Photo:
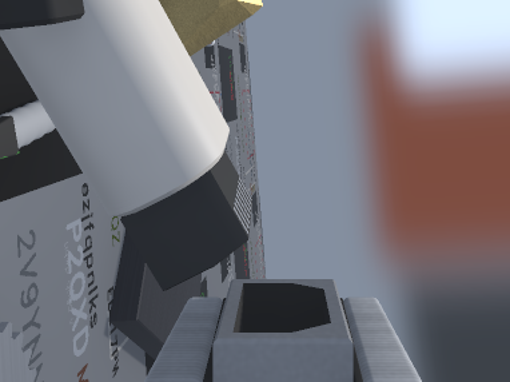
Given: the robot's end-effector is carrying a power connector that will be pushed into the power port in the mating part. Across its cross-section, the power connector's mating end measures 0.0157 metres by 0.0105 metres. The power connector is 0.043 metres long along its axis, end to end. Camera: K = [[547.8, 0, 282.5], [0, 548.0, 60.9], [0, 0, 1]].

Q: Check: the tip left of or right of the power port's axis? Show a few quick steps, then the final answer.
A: Tip at x=214, y=238, power port at x=283, y=304
Gap along the axis ≈ 9.1 mm
Pushed straight in, it lands at x=213, y=314
Its miss has a component of 69.6 px left
Scale that way ≈ 8.02 px/mm
Offset = 69.6 / 8.02 = 8.7 mm
Final answer: Left

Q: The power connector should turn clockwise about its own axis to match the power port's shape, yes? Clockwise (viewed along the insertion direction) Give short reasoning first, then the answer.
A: Across its tip, its midline runs from x=176, y=257 to x=251, y=219
Matched to the power port, that would run from x=176, y=257 to x=251, y=218
So it's rolled about 2° clockwise
Final answer: No

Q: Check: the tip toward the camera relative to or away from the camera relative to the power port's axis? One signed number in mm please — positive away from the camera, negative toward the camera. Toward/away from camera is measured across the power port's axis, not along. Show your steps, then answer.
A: Tip at x=214, y=238, power port at x=283, y=304
Gap along the axis ≈ 9.1 mm
Pushed straight in, it lands at x=213, y=314
Its miss has a component of 7.8 px toward the camera
Scale that way ≈ 3.09 px/mm
Offset = 7.8 / 3.09 = 2.5 mm
Final answer: -2.5

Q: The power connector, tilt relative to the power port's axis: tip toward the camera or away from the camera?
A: Away
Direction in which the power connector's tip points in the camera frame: [0.46, 0.88, 0.14]
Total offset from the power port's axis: 9.0 mm
